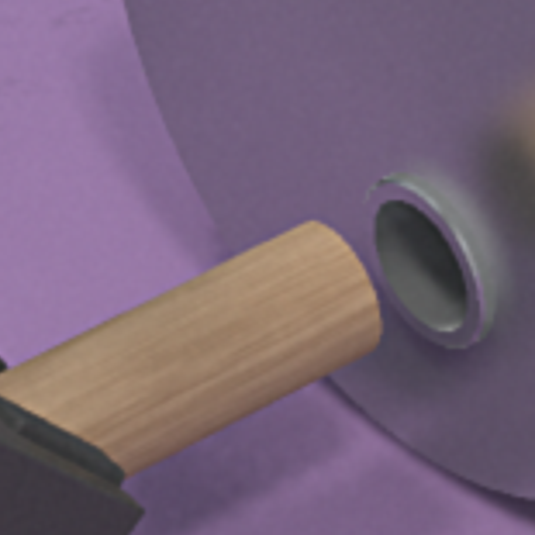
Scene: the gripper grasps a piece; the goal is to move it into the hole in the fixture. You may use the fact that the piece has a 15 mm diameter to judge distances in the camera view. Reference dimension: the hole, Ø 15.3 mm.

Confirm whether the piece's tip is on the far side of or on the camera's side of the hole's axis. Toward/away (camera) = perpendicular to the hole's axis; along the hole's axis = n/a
Camera's side
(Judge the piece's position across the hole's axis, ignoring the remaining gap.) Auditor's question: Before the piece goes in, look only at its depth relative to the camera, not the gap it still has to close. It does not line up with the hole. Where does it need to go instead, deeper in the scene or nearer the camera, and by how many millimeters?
Deeper in the scene, 1.9 mm
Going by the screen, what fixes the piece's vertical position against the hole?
Bring it lower
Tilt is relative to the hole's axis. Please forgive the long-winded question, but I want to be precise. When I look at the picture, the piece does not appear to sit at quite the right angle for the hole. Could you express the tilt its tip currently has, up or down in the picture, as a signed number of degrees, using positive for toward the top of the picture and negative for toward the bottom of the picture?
-2°
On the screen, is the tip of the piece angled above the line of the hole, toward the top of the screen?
No
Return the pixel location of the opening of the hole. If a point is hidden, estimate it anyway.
(420, 265)
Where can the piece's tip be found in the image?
(336, 288)
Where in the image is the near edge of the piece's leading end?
(365, 272)
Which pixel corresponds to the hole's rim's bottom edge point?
(455, 329)
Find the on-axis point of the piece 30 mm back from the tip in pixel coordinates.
(96, 409)
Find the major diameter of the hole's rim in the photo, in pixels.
145 px
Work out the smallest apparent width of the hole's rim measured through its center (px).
71 px
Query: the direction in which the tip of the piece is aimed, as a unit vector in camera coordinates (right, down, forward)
[0.81, -0.36, 0.46]
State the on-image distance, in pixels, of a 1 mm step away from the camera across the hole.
4.7
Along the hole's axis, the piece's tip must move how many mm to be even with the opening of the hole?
11.1 mm
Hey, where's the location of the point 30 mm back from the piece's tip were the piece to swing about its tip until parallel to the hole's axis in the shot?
(103, 415)
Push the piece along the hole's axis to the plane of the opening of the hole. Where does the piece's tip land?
(418, 243)
